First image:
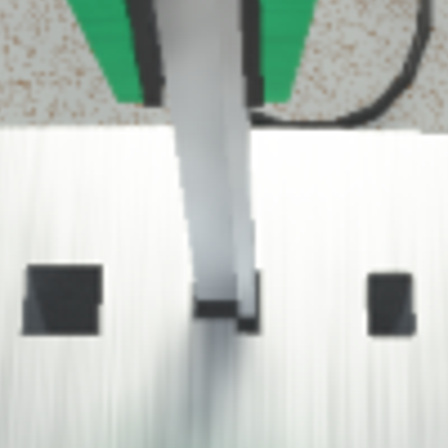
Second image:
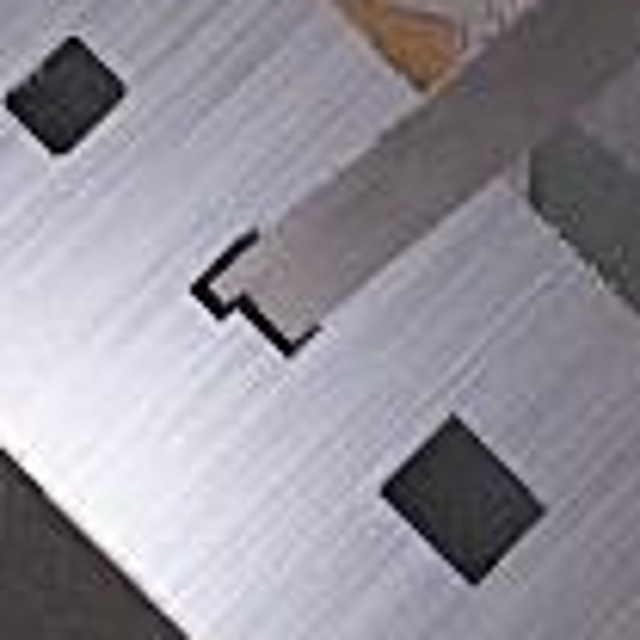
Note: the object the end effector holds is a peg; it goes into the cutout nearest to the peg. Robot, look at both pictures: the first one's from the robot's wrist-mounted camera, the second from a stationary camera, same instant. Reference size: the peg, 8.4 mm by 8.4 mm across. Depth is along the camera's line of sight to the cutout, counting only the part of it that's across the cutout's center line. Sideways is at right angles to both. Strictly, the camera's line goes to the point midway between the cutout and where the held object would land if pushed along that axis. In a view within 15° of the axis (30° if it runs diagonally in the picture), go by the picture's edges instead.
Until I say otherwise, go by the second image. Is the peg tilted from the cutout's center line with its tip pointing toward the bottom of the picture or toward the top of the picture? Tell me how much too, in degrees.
2° up
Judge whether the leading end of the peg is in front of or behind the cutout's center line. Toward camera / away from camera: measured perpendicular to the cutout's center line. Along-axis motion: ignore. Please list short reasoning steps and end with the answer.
The second image: tip at (270, 293), cutout at (264, 298)
The first image: tip at (226, 288), cutout at (226, 301)
Let g be the gap along the axis, d the offset away from the second image's camera, and s the offset downward in the second image
s ≈ 0.1 mm
In the second image it looks 0.7 mm out along the axis: 0.61 g + 0.79 d = 0.7
In the first image it looks 1.9 mm out along the axis: 0.4 g - 0.92 d + 0.02 s = 1.9
Solving: g = 2.4 mm, d = -1.0 mm
Answer: in front
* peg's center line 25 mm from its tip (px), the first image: (218, 208)
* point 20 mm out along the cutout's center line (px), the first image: (227, 240)
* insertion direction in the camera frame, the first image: [-0.04, 0.33, 0.94]
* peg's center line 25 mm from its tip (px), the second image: (422, 167)
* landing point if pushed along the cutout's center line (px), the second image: (258, 305)
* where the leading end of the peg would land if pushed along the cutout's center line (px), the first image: (226, 295)
